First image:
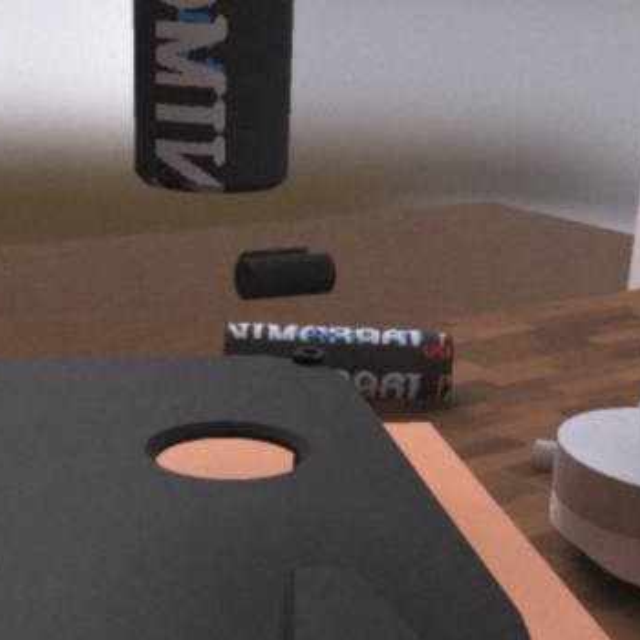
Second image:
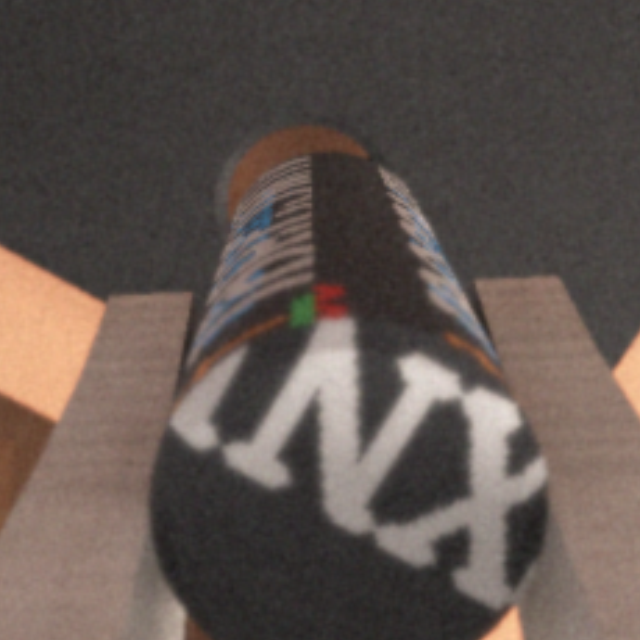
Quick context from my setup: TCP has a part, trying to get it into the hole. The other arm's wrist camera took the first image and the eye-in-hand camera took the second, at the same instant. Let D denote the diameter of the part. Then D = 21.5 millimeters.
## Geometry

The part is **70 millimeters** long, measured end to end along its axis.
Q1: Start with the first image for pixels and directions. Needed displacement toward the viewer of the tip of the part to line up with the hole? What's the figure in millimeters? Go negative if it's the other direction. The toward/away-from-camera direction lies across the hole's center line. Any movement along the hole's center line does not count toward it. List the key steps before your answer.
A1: Tip at (211, 182), hole at (228, 448)
Gap along the axis ≈ 39.7 mm
Pushed straight in, it lands at (208, 447)
Its miss has a component of 1.0 px away from the viewer
Scale that way ≈ 2.28 px/mm
Offset = 1.0 / 2.28 = 0.4 mm
Final answer: +0.4
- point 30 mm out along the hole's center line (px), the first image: (232, 252)
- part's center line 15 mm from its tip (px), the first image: (212, 71)
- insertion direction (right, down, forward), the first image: [-0.04, 0.93, 0.36]
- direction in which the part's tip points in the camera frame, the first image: [-0.04, 0.93, 0.36]
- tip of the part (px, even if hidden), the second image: (327, 249)
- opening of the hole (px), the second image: (306, 206)
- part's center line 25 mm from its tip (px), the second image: (331, 307)
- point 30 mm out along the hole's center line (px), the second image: (306, 251)
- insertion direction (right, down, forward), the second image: [0.01, -0.27, 0.96]
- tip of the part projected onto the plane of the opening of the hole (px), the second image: (322, 191)
